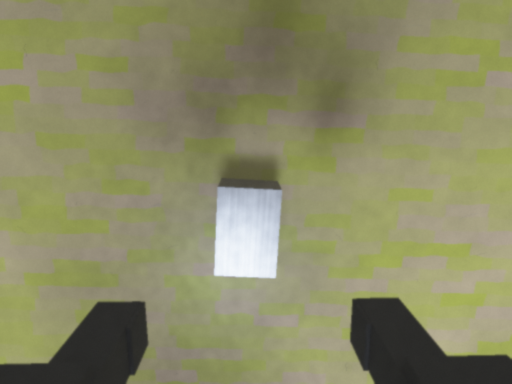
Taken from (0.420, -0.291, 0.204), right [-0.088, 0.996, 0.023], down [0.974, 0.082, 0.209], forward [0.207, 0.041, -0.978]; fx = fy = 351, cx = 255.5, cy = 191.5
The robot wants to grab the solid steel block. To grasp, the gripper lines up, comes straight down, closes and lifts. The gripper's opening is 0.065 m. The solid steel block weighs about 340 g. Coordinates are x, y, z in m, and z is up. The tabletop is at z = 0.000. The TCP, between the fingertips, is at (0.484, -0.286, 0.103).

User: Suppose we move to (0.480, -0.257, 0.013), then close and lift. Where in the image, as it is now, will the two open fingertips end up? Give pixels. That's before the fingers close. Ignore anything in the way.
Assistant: (241, 229) and (355, 228)

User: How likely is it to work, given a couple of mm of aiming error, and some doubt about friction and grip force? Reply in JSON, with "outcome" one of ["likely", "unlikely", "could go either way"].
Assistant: {"outcome": "unlikely"}

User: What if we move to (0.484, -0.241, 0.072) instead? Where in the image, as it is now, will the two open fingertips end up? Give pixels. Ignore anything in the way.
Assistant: (278, 286) and (436, 284)

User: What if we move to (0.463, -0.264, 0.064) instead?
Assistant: (226, 228) and (381, 227)

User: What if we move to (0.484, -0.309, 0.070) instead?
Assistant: (112, 272) and (272, 270)
